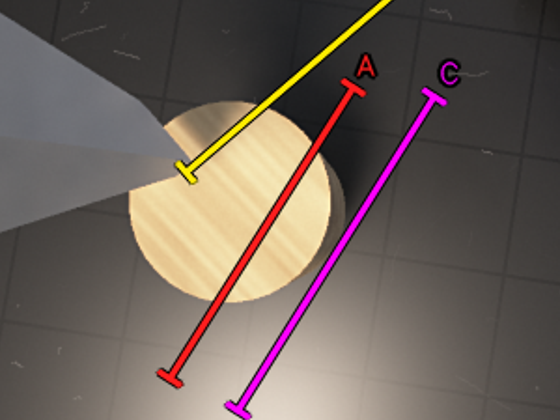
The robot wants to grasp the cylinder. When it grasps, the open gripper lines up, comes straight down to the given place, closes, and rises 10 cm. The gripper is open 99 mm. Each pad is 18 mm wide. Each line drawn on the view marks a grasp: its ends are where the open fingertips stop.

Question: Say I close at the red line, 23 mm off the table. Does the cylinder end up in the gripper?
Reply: Yes
